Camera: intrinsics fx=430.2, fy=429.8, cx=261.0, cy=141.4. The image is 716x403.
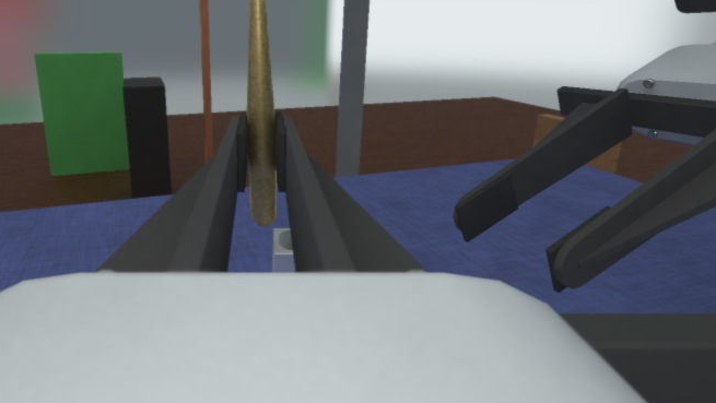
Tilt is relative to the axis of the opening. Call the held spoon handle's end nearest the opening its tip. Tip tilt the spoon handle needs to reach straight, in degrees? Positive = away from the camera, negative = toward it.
-11°
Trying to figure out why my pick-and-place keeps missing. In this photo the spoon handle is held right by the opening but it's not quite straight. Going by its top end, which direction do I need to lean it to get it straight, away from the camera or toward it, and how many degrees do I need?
Away from the camera, 11°
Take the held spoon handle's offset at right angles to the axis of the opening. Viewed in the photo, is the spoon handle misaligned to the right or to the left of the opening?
Left
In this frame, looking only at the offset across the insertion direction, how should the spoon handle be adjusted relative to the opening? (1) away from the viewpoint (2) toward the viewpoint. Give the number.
2
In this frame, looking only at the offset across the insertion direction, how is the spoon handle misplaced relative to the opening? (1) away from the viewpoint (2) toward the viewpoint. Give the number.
1
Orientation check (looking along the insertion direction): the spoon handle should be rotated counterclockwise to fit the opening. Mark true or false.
False
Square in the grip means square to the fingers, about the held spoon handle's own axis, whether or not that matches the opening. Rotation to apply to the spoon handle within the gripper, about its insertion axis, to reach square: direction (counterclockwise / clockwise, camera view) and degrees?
clockwise, 7°
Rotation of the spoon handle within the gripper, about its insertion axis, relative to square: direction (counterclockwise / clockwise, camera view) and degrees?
counterclockwise, 7°
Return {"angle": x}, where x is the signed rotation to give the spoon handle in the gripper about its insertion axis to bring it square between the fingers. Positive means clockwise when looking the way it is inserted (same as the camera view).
{"angle": 7}
